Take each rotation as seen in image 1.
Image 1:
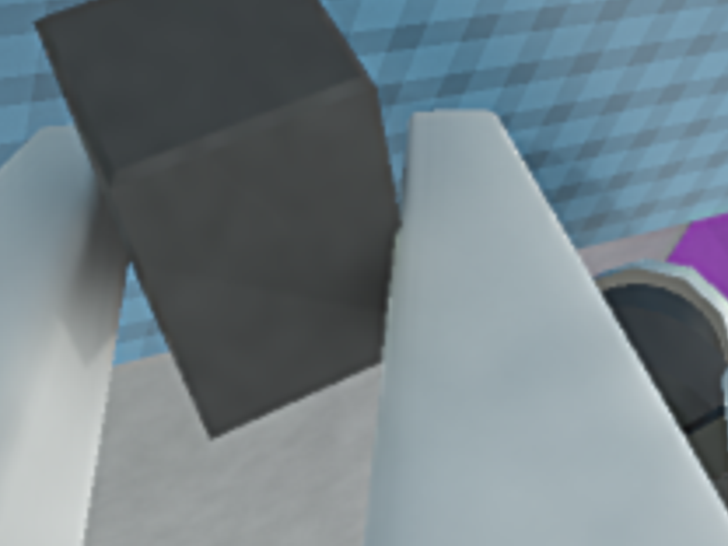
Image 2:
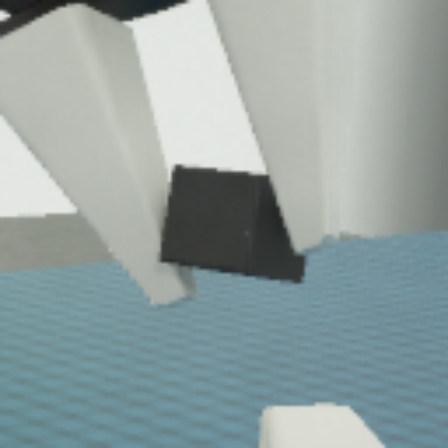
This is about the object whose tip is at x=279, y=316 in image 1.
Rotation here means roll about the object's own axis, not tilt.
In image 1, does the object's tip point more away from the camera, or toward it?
Away

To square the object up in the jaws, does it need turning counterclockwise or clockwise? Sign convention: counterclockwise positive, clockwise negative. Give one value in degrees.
-28
